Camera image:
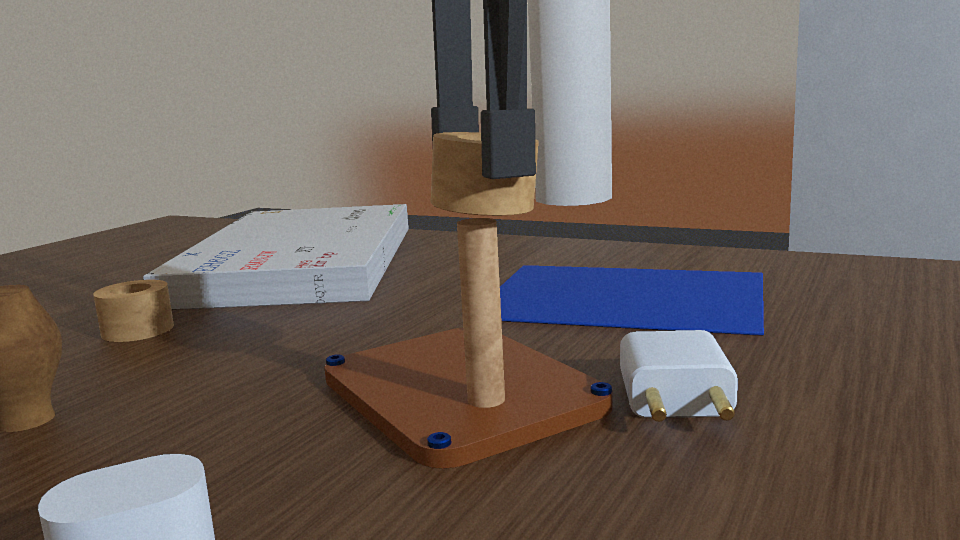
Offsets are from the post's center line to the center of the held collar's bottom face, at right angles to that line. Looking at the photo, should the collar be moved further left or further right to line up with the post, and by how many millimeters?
Further left, 1.9 mm

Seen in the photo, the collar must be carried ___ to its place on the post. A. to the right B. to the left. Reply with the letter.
B

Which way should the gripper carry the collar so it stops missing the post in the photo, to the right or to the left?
It should carry it to the left.

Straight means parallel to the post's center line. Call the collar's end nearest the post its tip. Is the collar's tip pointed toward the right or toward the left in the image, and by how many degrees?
Toward the left, 6°

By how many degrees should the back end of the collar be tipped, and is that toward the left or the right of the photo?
6°, toward the left.
